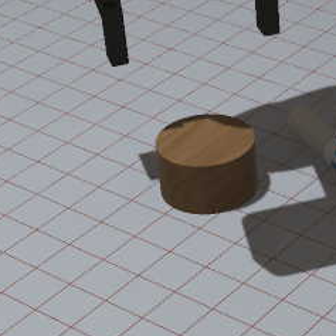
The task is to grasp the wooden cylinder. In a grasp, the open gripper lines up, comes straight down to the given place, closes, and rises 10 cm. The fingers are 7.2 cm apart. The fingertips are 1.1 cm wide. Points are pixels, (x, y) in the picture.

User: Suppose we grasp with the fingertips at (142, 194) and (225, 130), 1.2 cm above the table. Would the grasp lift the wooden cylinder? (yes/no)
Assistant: yes
